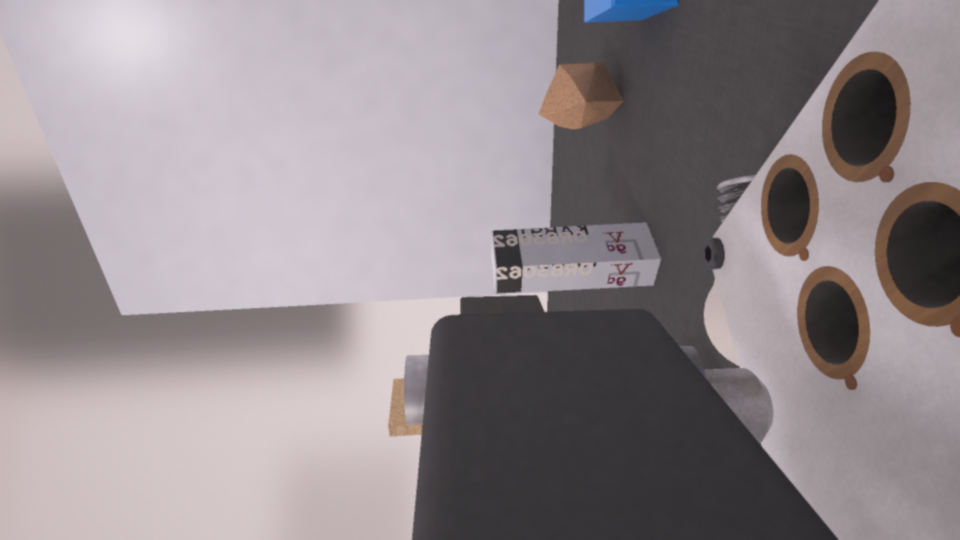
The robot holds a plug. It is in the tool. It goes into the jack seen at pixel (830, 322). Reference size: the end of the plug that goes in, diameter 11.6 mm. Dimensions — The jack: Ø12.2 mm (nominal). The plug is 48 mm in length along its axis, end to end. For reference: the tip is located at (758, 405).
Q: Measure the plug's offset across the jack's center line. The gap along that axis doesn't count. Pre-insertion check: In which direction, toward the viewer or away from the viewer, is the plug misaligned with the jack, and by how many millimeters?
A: Away from the viewer, 8.2 mm
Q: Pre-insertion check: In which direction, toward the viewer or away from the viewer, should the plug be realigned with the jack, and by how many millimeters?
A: Toward the viewer, 8.2 mm
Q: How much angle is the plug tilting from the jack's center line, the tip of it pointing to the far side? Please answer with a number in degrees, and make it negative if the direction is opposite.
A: 1
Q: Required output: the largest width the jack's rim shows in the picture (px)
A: 85 px
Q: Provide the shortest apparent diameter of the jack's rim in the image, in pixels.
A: 53 px
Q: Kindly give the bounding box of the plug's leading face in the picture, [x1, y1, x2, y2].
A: [745, 379, 773, 432]
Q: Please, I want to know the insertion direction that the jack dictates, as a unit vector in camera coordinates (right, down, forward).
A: [1.00, -0.05, 0.03]
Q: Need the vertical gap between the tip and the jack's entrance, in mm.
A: 8.2 mm
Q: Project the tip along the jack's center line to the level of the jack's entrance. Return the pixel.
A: (810, 402)
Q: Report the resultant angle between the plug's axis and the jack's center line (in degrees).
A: 2°
